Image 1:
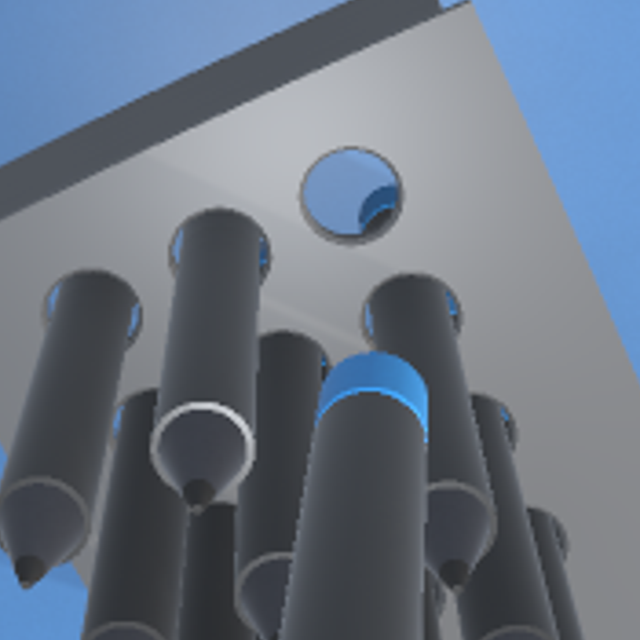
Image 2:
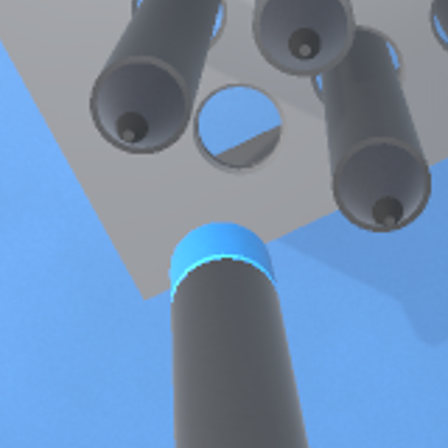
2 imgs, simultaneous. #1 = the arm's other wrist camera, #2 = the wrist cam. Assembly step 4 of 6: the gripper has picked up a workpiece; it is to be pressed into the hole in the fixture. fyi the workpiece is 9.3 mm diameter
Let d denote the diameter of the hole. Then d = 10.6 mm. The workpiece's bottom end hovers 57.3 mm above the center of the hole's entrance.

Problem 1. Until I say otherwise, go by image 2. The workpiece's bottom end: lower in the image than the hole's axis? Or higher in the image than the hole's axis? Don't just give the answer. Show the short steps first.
Leading end at (220, 266), hole at (239, 129)
Gap along the axis ≈ 57.3 mm
Pushed straight in, it lands at (239, 124)
Its miss has a component of 4.8 px up in the image
Scale that way ≈ 7.73 px/mm
Offset = 4.8 / 7.73 = 0.6 mm
So: Higher
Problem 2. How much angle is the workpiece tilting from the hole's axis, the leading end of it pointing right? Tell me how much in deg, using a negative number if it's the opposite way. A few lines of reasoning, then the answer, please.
Leading end at (220, 266)
30 mm back along its center line: (236, 406)
If it were straight, that would be at (204, 393)
The difference has a component of 31.9 px right
At about 13.6 px/mm, that's 31.9 / 13.6 = 2.3 mm
Its tail end leans asin(2.3 / 30) = 4° that way, so its leading end points left
So: -4
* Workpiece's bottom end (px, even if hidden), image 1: (374, 398)
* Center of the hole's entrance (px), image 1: (351, 196)
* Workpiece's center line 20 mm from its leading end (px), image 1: (365, 491)
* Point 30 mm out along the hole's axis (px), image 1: (361, 285)
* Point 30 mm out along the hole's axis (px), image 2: (231, 193)
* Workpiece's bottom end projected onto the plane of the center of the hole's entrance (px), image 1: (351, 202)
